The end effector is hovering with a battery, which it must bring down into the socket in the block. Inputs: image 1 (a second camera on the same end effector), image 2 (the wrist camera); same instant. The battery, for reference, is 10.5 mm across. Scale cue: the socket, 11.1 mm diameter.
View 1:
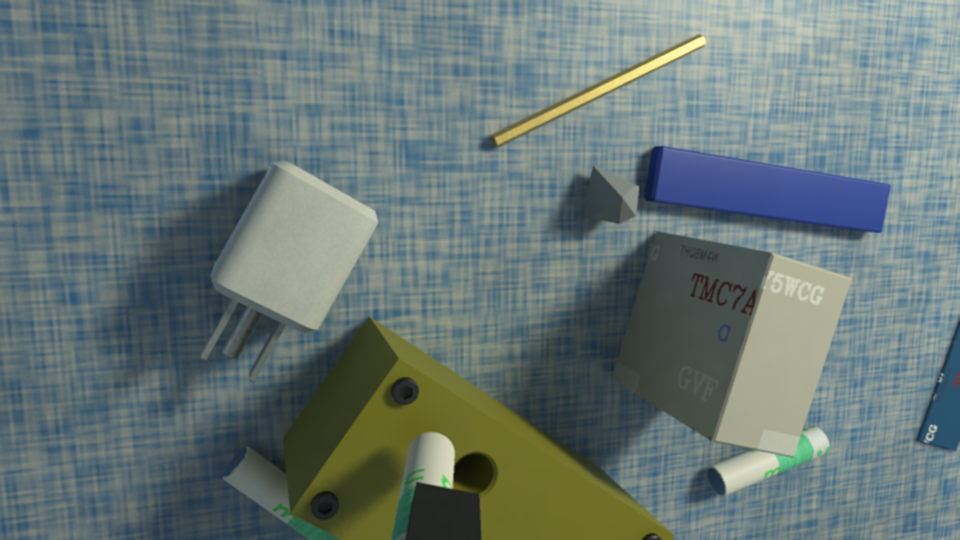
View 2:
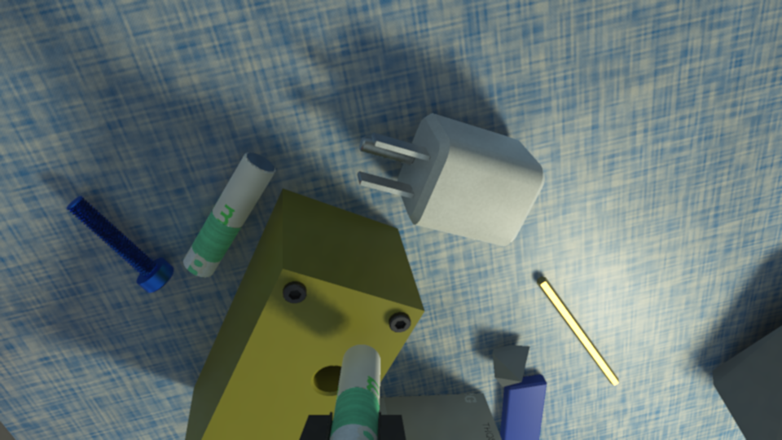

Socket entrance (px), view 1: (473, 476)
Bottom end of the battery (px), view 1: (431, 452)
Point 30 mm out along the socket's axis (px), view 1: (515, 538)
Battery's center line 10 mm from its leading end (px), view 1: (428, 475)
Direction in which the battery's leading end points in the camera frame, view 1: [0.00, -0.26, 0.97]
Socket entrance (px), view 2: (332, 380)
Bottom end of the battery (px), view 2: (361, 361)
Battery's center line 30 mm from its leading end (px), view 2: (355, 425)
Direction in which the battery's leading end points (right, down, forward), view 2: [0.00, -0.26, 0.97]
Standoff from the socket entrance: 7.3 mm
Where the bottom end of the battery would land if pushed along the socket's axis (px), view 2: (358, 342)
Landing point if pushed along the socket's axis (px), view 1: (424, 440)
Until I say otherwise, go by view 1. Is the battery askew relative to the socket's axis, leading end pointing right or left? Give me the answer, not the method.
Right
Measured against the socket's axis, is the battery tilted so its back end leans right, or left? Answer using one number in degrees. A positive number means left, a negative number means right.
17
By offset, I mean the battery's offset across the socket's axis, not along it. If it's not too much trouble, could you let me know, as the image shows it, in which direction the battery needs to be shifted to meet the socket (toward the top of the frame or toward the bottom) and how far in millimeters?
Toward the bottom of the frame, 10.8 mm
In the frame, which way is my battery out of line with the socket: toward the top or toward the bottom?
top
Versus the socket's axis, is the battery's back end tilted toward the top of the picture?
No
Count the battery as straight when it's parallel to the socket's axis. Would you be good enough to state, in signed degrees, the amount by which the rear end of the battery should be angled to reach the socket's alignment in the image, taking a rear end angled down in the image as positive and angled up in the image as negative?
-6°
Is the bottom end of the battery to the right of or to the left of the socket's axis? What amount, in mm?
Left, 12.1 mm
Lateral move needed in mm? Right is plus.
12.1 mm
